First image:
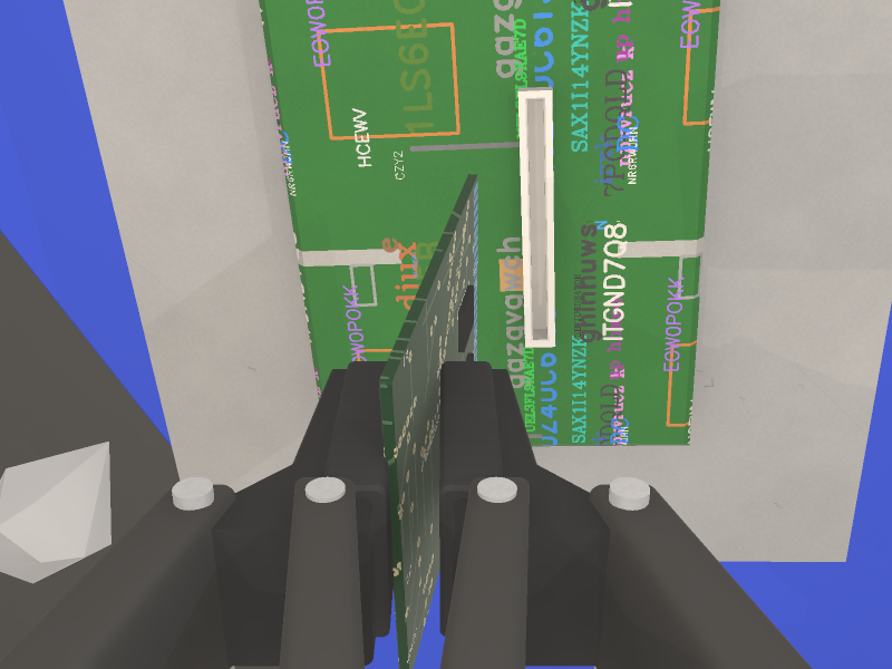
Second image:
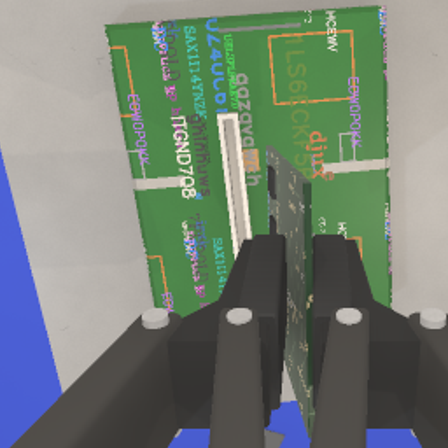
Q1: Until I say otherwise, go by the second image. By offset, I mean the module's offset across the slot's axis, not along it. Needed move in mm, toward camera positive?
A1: -2 mm

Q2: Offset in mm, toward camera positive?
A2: 2 mm

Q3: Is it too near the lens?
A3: Yes

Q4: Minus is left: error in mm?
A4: 12 mm

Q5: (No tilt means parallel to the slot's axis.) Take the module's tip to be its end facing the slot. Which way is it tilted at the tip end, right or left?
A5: left

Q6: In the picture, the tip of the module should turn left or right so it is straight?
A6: right

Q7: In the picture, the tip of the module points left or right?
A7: left

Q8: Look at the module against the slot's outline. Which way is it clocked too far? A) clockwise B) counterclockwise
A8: A

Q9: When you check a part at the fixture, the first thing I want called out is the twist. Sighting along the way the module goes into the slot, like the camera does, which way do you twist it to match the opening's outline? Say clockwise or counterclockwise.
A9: counterclockwise

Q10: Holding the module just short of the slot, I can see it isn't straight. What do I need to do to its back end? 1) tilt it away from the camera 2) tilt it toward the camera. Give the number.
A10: 1

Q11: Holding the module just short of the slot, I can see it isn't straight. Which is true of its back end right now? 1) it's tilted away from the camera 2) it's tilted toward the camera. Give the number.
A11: 2

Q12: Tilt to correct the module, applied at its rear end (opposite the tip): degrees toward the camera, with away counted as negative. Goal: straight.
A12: -6.3°
